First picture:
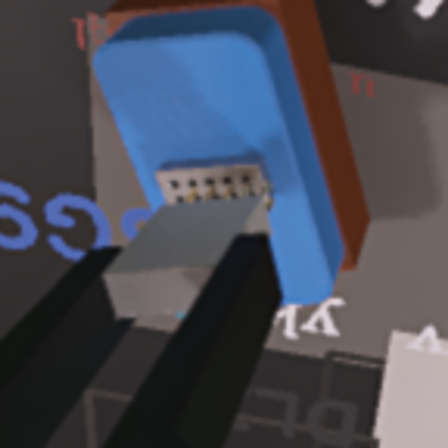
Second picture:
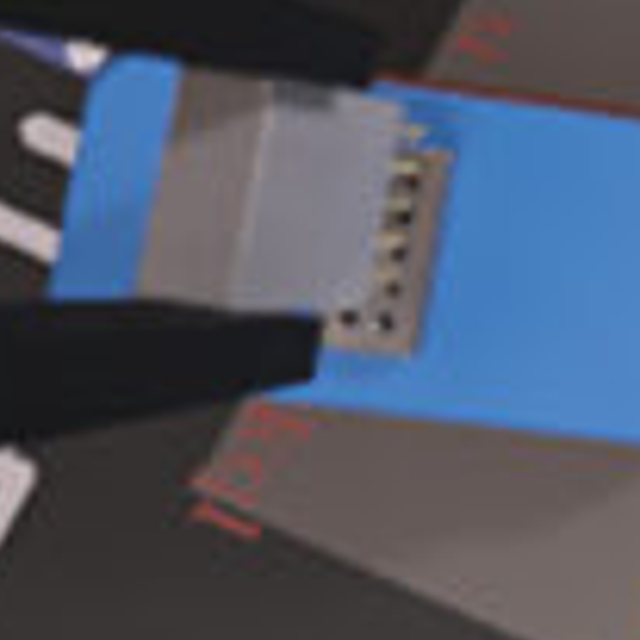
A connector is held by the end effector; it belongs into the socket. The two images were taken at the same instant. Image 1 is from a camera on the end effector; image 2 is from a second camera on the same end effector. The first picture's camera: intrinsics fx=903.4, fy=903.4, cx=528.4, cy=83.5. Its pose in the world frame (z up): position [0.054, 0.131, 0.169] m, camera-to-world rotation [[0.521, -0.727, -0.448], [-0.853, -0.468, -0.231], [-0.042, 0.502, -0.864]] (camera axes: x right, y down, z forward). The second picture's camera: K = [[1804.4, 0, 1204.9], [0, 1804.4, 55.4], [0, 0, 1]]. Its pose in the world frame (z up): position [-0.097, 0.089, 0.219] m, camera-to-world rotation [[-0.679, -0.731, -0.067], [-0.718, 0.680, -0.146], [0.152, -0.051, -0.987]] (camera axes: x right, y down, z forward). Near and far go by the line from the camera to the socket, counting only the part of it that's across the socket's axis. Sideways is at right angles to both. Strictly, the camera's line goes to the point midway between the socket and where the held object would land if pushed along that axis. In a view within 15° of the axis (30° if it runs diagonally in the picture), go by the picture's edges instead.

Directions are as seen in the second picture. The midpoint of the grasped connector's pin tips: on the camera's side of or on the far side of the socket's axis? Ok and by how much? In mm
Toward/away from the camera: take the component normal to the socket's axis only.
1.7 mm to the camera's side
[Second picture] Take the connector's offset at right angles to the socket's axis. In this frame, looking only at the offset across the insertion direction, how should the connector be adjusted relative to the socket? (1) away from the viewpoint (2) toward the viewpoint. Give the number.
1
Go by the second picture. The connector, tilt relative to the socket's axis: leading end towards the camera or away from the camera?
towards
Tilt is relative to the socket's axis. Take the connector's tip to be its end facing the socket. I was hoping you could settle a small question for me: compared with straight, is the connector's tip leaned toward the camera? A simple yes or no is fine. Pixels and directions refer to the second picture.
Yes
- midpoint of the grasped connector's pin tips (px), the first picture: (233, 196)
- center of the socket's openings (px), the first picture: (212, 190)
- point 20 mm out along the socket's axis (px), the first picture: (171, 260)
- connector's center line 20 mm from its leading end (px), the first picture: (194, 252)
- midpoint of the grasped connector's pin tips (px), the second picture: (386, 201)
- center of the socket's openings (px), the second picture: (379, 249)
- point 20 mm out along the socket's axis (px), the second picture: (309, 261)
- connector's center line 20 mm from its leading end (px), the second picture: (280, 193)
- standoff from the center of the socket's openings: 1.9 mm
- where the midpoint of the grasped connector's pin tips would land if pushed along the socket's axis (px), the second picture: (391, 200)
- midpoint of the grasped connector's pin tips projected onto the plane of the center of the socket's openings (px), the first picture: (236, 189)
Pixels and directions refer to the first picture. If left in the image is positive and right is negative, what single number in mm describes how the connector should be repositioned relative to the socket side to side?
+4.0 mm
